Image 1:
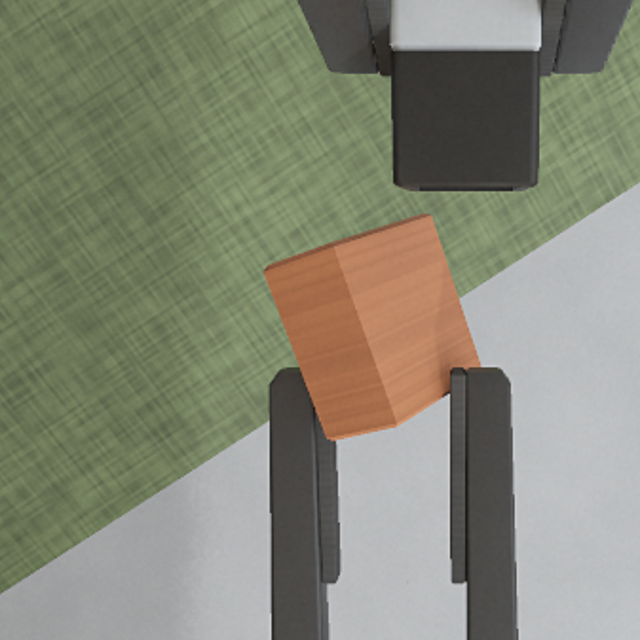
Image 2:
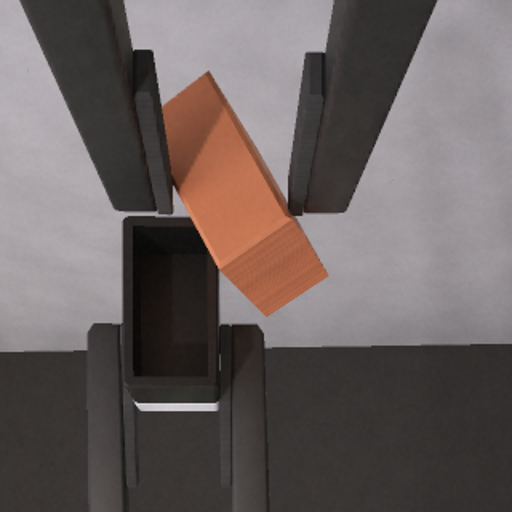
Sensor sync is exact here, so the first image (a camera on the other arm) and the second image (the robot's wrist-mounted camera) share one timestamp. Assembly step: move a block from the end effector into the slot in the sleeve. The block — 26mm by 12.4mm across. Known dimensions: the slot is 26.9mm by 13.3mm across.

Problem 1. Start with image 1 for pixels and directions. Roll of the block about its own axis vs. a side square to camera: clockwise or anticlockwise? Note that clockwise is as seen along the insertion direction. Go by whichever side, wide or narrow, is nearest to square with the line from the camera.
Anticlockwise
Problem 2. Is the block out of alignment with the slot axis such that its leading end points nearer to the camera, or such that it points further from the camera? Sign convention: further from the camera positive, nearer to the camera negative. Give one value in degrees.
1
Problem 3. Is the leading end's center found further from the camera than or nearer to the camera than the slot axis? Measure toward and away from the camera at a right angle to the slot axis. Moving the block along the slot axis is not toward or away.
Further
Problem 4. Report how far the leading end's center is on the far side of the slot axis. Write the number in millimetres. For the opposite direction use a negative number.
10.5
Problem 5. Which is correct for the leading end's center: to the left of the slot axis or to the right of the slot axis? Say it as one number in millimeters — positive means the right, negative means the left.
-15.9
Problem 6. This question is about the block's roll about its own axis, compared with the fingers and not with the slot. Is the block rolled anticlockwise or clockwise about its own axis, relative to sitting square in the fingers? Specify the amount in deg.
Anticlockwise, 29°
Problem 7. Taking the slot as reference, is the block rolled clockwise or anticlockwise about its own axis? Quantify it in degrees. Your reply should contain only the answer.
Anticlockwise, 29°
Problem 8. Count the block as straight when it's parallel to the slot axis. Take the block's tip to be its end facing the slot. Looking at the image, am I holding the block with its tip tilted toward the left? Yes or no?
Yes
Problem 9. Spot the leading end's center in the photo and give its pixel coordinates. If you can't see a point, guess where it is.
[349, 237]
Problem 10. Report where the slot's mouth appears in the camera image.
[466, 188]
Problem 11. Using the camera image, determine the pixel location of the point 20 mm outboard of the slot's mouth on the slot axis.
[466, 341]
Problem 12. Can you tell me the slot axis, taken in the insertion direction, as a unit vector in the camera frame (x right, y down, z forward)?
[0.00, -0.96, -0.27]
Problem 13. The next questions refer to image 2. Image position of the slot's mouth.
[170, 301]
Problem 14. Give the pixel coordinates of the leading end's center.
[263, 234]
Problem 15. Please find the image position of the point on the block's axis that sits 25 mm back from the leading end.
[213, 169]
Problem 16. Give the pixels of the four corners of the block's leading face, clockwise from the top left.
[204, 194], [257, 156], [324, 276], [269, 312]
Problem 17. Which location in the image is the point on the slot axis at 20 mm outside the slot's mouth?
[160, 261]
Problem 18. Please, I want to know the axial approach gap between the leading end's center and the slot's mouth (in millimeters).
6.4 mm
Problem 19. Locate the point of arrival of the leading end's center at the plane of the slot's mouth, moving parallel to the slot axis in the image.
[261, 248]
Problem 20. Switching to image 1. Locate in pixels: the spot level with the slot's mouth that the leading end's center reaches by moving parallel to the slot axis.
[348, 190]
